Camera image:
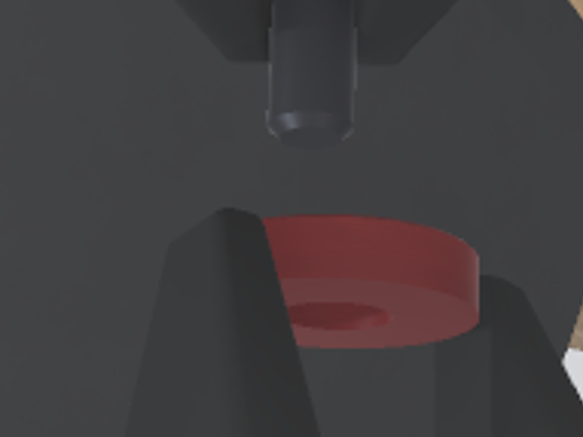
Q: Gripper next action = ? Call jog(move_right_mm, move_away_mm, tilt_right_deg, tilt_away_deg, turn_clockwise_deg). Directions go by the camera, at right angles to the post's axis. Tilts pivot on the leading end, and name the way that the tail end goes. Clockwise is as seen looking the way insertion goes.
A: jog(-2.4, 3.1, 1, 1, 0)
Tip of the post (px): [310, 138]
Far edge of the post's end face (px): [310, 149]
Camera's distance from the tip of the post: 11.9 cm
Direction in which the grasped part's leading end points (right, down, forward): [0.04, -0.93, 0.36]
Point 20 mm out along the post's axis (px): [305, 371]
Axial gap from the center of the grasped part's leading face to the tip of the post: 11.3 mm
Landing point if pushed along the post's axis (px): [338, 125]
